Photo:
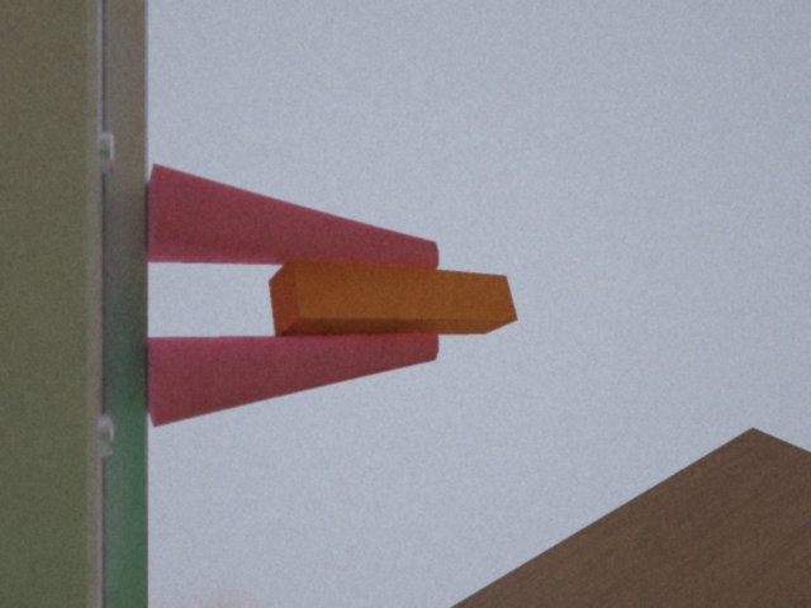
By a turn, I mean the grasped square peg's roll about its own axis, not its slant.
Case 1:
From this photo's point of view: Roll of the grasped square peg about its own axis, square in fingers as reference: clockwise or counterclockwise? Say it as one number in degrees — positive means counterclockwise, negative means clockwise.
20
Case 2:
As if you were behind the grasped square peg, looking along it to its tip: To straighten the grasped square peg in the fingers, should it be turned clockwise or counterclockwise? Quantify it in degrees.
clockwise, 20°
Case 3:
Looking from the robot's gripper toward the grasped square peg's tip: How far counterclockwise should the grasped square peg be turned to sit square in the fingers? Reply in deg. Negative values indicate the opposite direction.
-20
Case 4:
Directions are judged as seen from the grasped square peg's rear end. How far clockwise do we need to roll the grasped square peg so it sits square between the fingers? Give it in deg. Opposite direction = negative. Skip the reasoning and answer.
20
